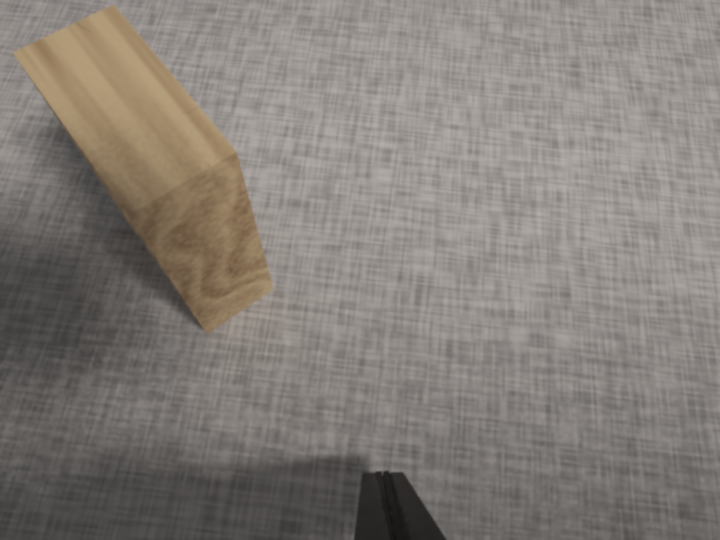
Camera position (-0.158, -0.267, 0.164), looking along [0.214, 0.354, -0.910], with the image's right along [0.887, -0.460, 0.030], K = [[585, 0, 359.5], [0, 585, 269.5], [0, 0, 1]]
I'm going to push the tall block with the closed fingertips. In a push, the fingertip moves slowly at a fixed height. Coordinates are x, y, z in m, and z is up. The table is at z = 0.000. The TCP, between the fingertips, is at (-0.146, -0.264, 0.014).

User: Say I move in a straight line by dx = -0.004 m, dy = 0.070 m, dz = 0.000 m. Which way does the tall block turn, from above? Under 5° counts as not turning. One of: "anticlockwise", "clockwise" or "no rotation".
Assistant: anticlockwise

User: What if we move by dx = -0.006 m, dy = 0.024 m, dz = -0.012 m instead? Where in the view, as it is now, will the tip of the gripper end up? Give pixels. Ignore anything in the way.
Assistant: (318, 421)

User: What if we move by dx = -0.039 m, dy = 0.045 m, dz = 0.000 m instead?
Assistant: (163, 399)
